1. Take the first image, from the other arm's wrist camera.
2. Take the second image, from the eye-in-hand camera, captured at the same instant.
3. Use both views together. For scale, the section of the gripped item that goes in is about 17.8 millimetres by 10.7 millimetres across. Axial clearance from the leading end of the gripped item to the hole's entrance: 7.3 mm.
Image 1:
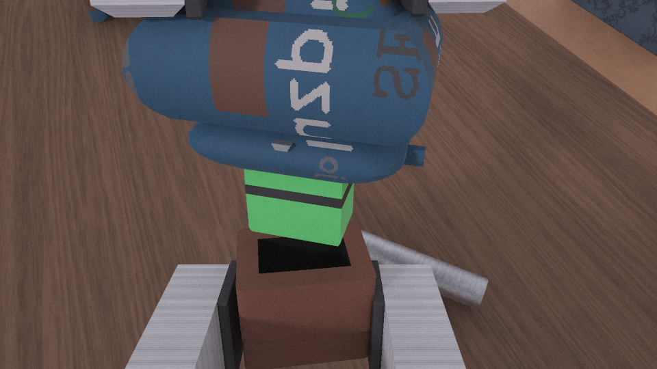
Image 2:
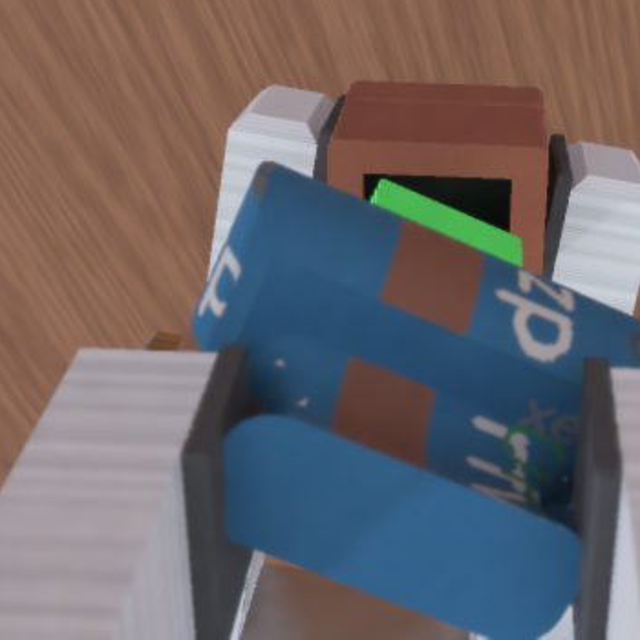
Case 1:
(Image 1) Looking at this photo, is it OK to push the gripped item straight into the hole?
Not yet. Turn the gripped item 23.2 deg counterclockwise, as seen from its tail end. Then push it straight in.
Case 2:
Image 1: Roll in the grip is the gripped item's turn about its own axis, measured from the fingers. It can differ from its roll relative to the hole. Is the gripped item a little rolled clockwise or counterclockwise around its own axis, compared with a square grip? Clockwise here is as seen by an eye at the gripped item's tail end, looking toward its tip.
clockwise
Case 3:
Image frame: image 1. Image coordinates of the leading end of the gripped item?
(302, 223)
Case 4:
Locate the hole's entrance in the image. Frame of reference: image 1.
(302, 251)
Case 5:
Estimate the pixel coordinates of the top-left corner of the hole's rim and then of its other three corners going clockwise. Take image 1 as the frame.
(257, 239), (341, 232), (351, 265), (258, 273)
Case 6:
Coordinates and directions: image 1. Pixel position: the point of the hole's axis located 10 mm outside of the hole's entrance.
(302, 211)
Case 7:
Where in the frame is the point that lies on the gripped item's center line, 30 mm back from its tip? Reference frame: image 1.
(300, 73)
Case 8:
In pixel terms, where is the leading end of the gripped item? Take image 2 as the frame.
(433, 244)
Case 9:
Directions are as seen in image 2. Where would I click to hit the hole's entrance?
(436, 217)
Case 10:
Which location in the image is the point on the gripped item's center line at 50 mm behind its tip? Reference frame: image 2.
(399, 515)
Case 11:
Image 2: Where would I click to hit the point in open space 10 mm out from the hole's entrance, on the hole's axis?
(432, 253)
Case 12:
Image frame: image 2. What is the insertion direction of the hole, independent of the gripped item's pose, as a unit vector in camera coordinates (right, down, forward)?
[0.01, -0.36, 0.93]
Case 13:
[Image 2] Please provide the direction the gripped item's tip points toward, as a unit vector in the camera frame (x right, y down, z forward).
[0.01, -0.36, 0.93]
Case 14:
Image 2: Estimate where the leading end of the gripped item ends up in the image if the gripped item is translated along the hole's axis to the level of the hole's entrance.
(436, 218)
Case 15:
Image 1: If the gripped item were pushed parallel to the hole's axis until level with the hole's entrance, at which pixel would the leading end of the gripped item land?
(302, 252)
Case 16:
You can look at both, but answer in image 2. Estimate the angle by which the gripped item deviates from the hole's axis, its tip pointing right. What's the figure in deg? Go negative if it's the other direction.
0.0
